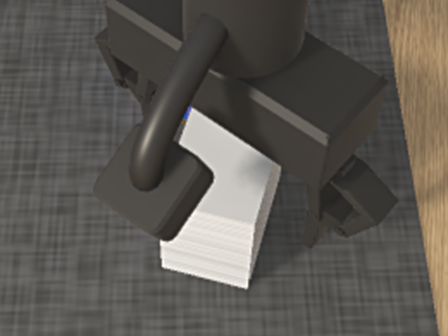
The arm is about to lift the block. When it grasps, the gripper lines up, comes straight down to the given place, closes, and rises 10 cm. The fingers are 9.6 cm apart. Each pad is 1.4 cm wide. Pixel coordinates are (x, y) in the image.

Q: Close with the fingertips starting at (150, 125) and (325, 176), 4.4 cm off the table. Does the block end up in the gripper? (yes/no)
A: yes
